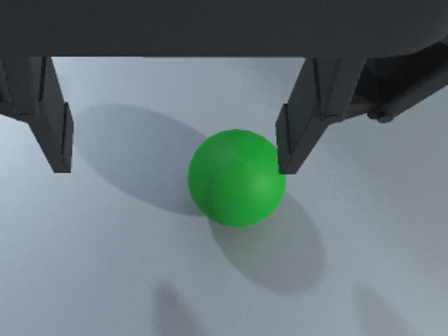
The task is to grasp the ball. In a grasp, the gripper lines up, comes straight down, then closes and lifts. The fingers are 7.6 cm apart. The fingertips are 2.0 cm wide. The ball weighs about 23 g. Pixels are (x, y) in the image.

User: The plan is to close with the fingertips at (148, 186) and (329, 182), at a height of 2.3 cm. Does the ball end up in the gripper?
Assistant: Yes.
